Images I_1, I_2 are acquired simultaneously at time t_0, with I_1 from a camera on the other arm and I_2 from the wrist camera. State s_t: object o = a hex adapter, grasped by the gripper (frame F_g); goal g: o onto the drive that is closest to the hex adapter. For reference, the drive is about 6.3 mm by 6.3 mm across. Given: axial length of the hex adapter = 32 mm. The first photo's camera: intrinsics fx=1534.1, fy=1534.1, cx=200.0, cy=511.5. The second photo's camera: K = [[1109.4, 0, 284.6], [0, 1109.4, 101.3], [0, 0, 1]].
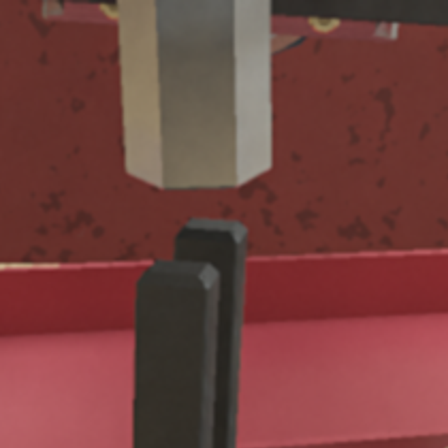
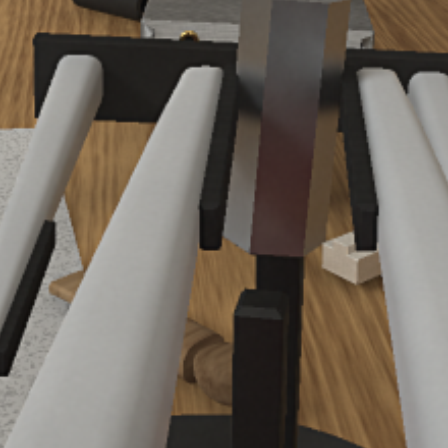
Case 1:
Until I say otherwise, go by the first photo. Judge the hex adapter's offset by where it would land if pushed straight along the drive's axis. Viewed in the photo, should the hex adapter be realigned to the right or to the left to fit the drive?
Right
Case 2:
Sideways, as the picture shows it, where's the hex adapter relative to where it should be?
Too far left
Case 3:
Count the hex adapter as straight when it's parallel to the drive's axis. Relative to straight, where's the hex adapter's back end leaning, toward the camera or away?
It's leaning toward the camera.
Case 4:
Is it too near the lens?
Yes
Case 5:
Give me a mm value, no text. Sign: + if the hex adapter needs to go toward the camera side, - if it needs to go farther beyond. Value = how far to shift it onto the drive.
-4.7
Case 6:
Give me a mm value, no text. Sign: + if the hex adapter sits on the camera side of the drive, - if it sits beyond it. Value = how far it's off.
4.7
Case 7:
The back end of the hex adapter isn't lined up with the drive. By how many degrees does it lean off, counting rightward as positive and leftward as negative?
-3.7°
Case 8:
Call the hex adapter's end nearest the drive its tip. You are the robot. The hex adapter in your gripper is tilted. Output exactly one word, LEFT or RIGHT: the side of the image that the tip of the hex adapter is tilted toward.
RIGHT
